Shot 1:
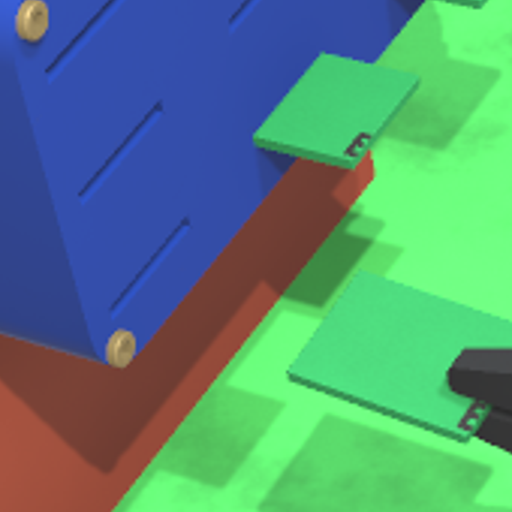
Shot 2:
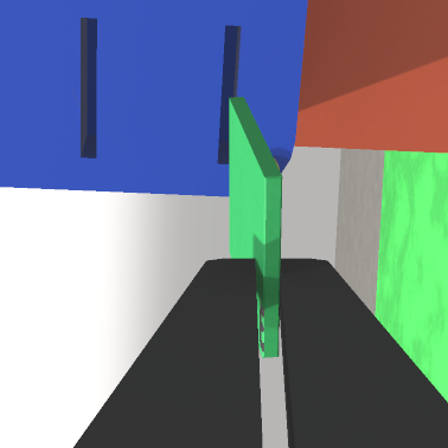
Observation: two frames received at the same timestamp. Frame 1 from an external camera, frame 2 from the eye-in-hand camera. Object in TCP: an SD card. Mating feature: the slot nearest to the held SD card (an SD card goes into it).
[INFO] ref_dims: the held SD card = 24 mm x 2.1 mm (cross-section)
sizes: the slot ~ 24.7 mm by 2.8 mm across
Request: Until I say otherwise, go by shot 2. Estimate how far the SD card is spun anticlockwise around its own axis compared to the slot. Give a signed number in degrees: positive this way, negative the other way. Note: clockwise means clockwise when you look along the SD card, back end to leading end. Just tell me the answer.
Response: +4
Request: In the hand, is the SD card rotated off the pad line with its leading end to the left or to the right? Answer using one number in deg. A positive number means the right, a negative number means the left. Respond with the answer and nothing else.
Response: -8
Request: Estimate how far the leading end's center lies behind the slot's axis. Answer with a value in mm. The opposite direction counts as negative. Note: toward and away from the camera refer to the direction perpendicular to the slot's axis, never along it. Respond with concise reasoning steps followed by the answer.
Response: Shot 2: leading end at [236, 176], slot at [229, 96]
Shot 1: leading end at [323, 323], slot at [150, 267]
Let g be the gap along the axis, d the offset away from shot 2's camera, and s the offset to the right in shot 2
s ≈ -0.2 mm
In shot 2 it looks 11.5 mm out along the axis: 0.28 g + 0.96 d = 11.5
In shot 1 it looks 28.7 mm out along the axis: 0.86 g - 0.28 d + 0.42 s = 28.7
Solving: g = 34.1 mm, d = 2.0 mm
Answer: +2.0
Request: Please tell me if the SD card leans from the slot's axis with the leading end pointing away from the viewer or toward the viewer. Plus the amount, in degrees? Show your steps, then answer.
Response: Leading end at [236, 176]
30 mm back along its center line: [269, 264]
If it were straight, that would be at [245, 263]
The difference has a component of 3.7 px away from the viewer
At about 7.48 px/mm, that's 3.7 / 7.48 = 0.5 mm
Its back end leans asin(0.5 / 30) = 1° that way, so its leading end points toward the viewer
Answer: toward, 1°
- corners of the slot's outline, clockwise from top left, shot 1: [187, 214], [190, 226], [112, 321], [109, 308]
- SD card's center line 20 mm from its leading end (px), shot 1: [434, 362]
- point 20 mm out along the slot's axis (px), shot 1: [254, 295]
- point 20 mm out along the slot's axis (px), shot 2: [233, 133]
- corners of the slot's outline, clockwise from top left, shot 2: [225, 25], [241, 26], [233, 164], [217, 163]
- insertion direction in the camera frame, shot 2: [-0.04, -0.44, 0.90]
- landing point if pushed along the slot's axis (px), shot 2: [229, 108]
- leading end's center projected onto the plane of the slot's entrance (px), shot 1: [144, 275]
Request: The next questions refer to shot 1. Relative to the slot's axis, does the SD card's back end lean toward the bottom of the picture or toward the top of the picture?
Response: down
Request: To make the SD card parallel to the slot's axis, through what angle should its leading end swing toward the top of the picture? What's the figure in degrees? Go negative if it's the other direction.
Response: -4
